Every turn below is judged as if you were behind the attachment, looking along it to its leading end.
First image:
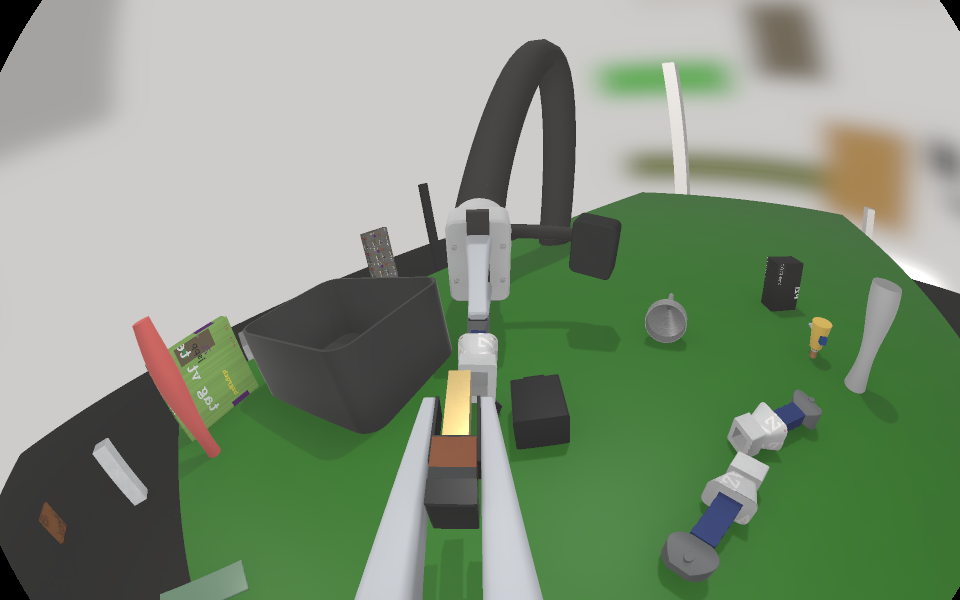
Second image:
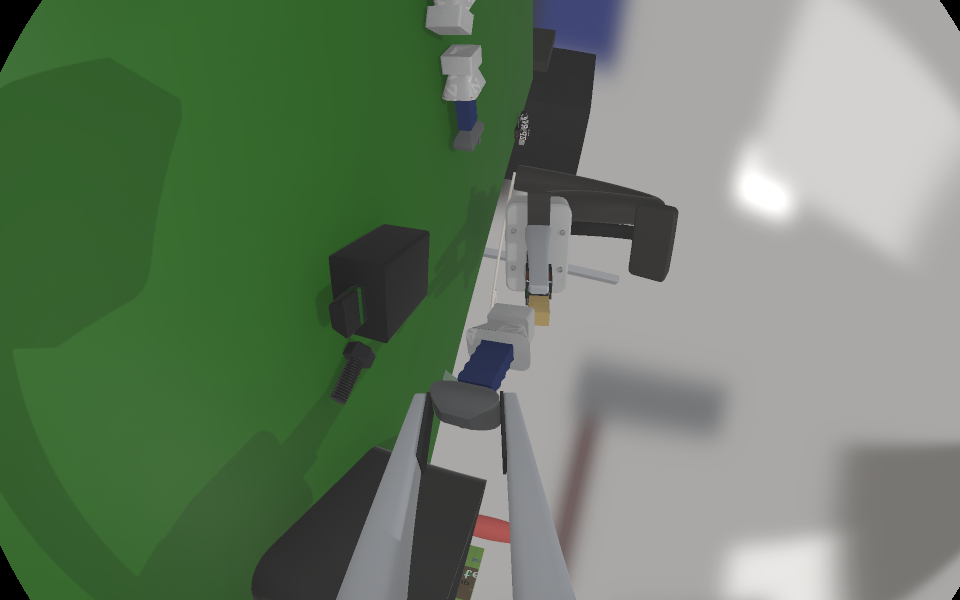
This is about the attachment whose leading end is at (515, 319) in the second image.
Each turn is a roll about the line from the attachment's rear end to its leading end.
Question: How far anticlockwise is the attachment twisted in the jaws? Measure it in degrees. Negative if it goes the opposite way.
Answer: +3
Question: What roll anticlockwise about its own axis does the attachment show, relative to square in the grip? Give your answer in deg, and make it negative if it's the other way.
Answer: +3
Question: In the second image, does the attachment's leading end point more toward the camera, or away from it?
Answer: away
